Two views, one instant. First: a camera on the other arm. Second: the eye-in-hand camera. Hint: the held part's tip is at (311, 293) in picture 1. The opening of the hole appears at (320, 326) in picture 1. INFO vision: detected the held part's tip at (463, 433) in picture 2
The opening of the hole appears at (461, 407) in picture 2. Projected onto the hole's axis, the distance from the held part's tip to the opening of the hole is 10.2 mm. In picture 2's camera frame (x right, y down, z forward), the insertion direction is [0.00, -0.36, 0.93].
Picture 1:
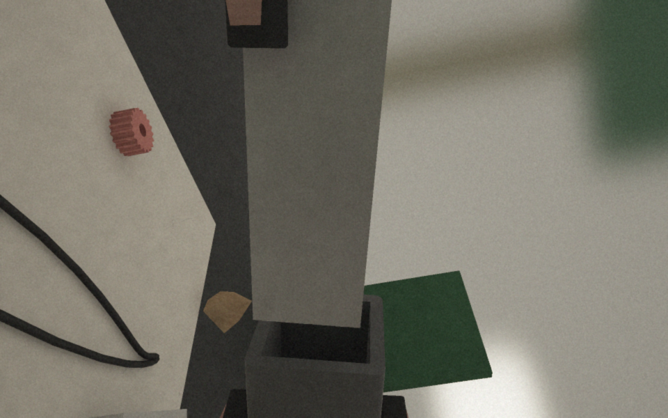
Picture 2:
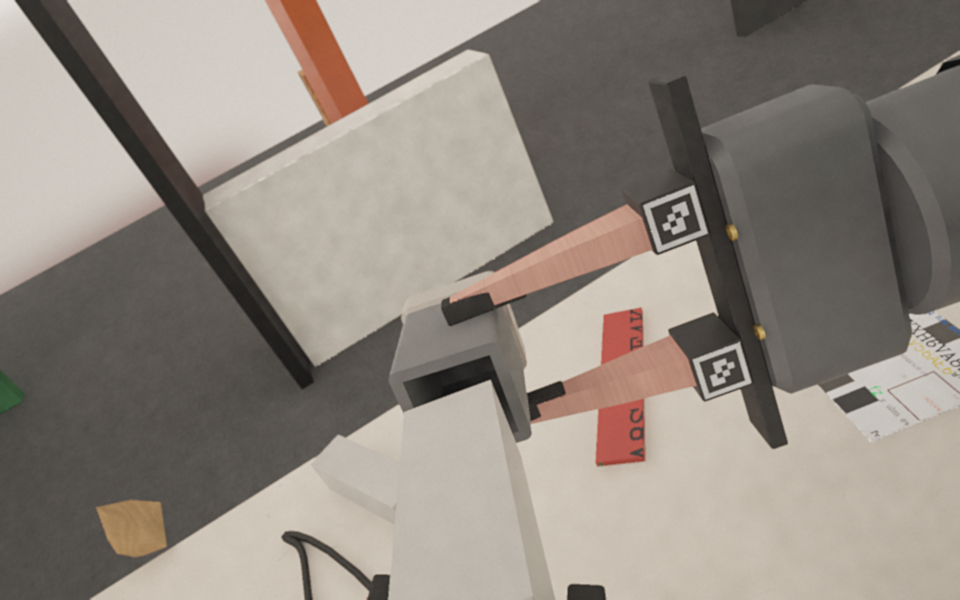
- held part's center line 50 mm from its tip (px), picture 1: (318, 104)
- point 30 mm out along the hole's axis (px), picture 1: (322, 224)
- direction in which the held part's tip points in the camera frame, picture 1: [-0.05, 0.89, 0.46]
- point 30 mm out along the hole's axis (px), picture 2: (458, 467)
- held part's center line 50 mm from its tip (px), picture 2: (474, 549)
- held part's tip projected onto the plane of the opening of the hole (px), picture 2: (464, 414)
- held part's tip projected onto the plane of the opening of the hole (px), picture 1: (311, 325)

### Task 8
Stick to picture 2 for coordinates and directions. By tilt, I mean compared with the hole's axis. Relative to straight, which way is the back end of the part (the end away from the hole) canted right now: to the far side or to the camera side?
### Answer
Camera side

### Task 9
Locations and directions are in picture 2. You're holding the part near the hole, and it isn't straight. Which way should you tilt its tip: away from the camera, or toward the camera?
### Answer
toward

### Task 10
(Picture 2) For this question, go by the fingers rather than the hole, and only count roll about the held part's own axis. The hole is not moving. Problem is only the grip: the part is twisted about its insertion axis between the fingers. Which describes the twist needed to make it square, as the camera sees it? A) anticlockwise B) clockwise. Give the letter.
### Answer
B

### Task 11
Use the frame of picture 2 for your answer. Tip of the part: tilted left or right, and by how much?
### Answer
Left by 4°

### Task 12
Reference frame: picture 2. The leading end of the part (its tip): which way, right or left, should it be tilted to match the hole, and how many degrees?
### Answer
Right, 4°

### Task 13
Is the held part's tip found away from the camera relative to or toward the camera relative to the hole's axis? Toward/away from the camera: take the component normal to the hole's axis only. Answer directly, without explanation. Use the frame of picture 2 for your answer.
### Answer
away

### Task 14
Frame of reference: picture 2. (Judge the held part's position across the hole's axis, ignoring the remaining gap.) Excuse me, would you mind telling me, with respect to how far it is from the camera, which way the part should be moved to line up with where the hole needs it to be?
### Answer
Nearer the camera
